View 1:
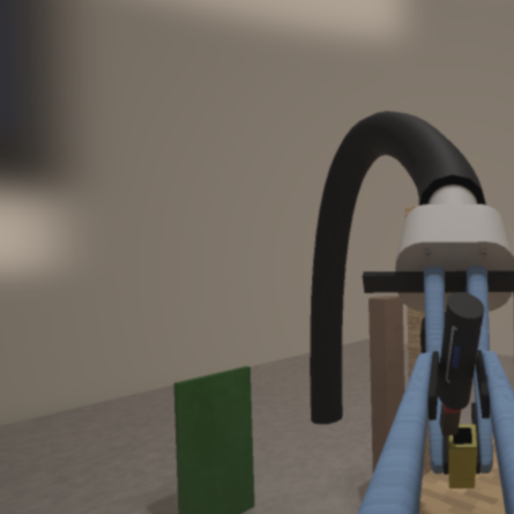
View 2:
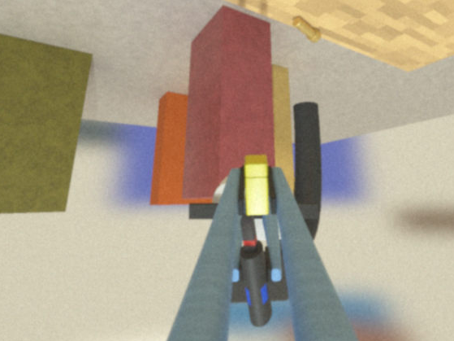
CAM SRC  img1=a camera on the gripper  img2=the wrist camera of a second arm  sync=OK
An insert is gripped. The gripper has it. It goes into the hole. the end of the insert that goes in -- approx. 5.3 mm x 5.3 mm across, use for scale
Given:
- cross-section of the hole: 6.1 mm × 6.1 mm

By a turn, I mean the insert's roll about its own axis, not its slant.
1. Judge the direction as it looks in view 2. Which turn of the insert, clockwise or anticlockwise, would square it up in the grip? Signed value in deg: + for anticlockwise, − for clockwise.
12
